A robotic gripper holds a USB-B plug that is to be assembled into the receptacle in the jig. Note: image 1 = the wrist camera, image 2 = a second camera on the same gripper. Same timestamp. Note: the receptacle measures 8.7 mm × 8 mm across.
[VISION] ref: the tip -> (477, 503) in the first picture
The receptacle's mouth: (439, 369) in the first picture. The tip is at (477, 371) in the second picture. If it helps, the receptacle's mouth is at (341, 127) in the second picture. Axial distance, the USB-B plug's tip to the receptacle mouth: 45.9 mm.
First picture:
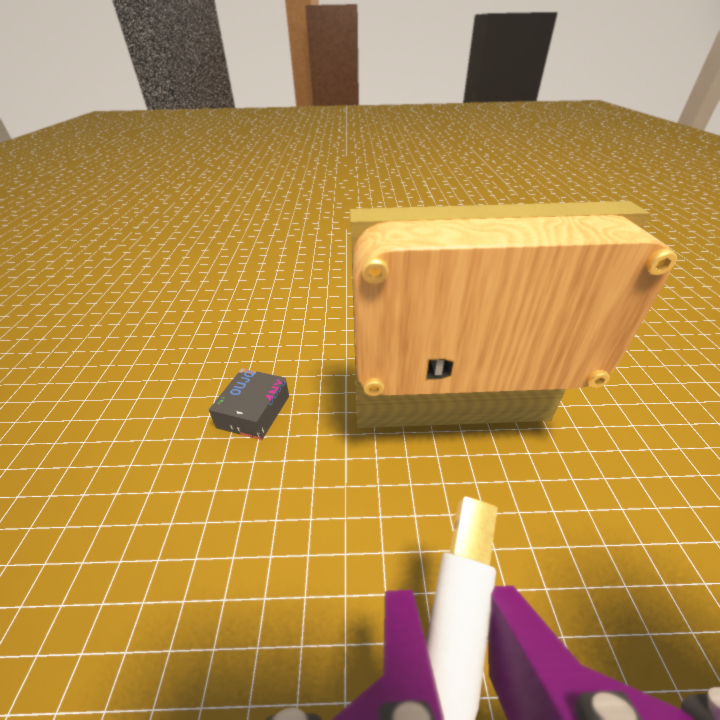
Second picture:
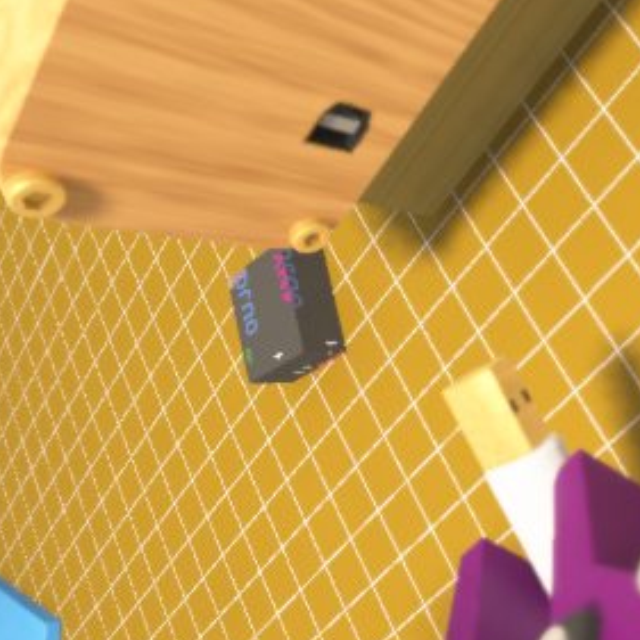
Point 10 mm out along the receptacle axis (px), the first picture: (446, 391)
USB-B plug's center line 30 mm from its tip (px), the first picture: (453, 660)
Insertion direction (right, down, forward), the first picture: [-0.04, -0.66, 0.75]
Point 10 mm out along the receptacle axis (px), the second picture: (369, 174)
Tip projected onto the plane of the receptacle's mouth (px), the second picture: (335, 127)
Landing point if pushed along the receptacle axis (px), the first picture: (439, 367)
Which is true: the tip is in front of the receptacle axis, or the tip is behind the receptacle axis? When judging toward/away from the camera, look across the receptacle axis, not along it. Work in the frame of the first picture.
In front
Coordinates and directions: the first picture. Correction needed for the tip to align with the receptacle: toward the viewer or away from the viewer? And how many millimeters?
Away, 1.0 mm
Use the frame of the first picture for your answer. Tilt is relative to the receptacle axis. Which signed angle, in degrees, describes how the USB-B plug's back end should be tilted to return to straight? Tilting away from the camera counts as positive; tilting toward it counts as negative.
-16°
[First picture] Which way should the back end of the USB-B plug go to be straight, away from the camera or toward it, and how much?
Toward the camera, 16 degrees.
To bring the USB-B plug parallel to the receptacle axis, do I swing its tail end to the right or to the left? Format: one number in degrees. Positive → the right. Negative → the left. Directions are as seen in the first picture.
25
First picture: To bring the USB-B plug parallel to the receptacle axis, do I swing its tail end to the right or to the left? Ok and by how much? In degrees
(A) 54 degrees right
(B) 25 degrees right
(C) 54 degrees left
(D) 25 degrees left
B
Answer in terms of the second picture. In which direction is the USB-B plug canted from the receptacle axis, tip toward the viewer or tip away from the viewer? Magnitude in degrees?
Toward, 30 degrees
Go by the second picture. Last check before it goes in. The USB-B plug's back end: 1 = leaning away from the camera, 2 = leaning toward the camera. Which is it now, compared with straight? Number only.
1
